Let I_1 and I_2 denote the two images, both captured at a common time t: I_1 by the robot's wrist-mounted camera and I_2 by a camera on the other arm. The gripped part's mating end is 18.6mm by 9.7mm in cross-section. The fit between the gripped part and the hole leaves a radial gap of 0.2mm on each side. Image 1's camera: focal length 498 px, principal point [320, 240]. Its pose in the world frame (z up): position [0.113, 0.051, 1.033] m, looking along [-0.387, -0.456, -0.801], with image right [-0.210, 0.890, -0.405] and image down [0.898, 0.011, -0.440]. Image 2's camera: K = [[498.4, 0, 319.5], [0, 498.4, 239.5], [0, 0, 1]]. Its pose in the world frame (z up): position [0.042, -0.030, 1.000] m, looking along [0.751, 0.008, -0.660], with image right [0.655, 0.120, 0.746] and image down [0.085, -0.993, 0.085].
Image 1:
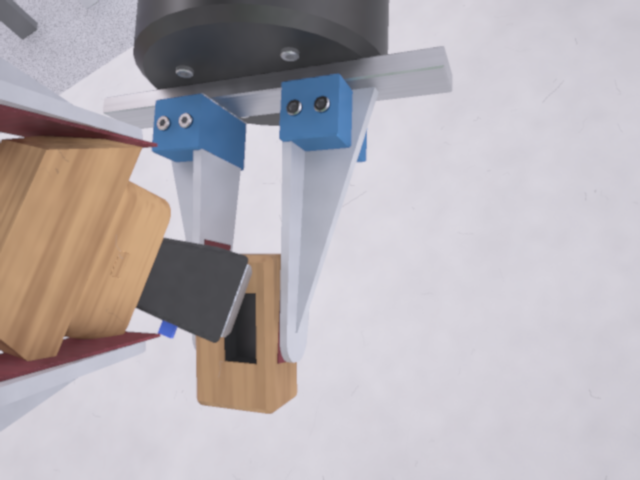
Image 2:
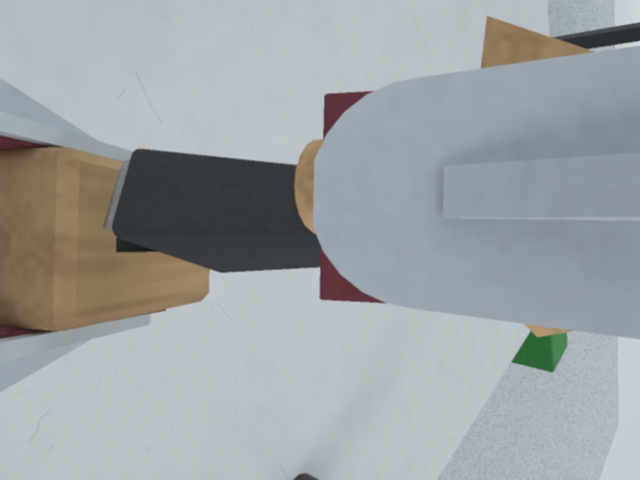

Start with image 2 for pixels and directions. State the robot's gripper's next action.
Swing the gripped part's tail end 16° away from the camera, pivoting on its tip. Turn it 15° counterclockwise, as seen from its tail end. Move the gripped part 1.0 mm down in the image and 8.8 mm away from the camera. Then guide it straight in.
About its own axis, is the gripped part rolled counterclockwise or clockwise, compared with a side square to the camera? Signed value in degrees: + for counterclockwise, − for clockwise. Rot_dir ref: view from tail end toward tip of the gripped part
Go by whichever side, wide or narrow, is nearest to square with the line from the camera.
-17
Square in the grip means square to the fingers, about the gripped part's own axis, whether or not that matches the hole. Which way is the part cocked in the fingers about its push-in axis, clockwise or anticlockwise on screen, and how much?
clockwise, 15°
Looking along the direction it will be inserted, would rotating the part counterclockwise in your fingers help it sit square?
Yes
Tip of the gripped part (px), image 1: [228, 297]
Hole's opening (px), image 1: [239, 327]
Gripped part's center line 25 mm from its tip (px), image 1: [165, 277]
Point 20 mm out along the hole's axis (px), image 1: [195, 342]
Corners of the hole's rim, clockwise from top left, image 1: [223, 292], [255, 293], [256, 364], [224, 361]
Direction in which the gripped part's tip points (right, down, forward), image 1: [0.38, 0.27, 0.88]
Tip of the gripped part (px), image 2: [155, 216]
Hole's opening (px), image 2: [152, 222]
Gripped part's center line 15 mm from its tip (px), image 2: [231, 217]
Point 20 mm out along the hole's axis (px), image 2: [263, 224]
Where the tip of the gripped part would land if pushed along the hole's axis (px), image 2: [119, 215]
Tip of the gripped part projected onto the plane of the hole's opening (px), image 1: [241, 295]
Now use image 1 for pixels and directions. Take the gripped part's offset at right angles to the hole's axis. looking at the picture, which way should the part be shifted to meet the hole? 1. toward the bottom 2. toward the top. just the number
1
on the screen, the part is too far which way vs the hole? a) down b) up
b
